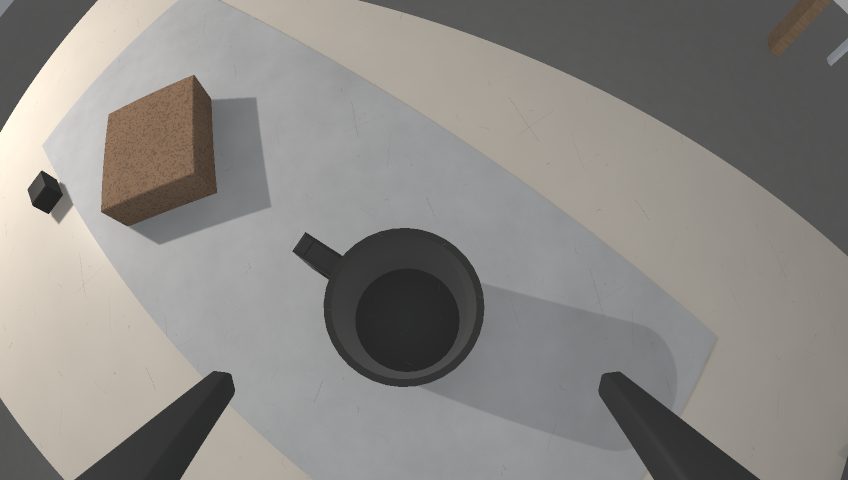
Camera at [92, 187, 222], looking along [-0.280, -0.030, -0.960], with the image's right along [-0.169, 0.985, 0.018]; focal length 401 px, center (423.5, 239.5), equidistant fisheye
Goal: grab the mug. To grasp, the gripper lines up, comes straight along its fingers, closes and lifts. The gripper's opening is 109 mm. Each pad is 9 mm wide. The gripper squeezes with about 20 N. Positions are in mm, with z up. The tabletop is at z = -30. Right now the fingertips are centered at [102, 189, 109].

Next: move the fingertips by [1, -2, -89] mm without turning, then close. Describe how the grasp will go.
A finger catches its edge, and pushes it aside.

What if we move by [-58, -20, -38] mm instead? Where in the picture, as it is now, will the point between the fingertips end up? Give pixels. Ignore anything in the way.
[392, 227]

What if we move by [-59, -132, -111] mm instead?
[227, 234]
